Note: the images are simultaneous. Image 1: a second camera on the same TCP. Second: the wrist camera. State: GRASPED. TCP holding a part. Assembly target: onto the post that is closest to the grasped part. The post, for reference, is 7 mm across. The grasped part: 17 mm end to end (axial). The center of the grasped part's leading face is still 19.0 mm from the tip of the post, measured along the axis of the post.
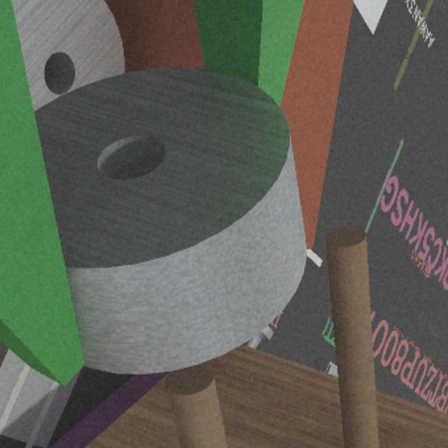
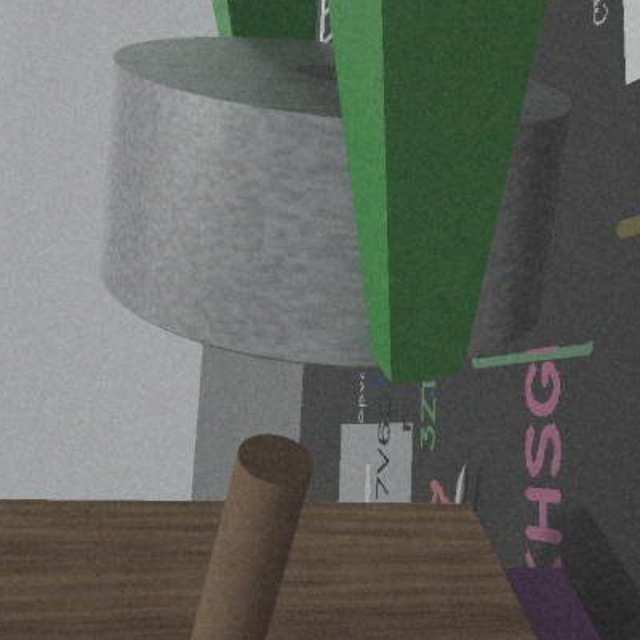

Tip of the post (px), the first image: (189, 379)
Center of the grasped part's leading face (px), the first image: (165, 265)
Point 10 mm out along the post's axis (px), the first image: (177, 322)
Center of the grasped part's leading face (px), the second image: (324, 276)
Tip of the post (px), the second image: (275, 458)
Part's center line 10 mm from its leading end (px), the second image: (336, 162)
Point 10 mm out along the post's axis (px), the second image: (300, 365)
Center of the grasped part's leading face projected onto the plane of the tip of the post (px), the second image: (276, 459)
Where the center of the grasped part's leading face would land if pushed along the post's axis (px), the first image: (190, 378)
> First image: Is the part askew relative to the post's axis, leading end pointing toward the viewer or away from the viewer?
Away
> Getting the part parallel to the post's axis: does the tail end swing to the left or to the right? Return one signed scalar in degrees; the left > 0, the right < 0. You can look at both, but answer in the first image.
-4
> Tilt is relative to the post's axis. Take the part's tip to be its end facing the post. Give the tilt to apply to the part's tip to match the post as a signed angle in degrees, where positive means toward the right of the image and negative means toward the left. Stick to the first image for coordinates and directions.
-4°
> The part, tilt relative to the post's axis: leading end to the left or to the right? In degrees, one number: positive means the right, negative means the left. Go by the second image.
8
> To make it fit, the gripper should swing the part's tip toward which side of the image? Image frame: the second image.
Left
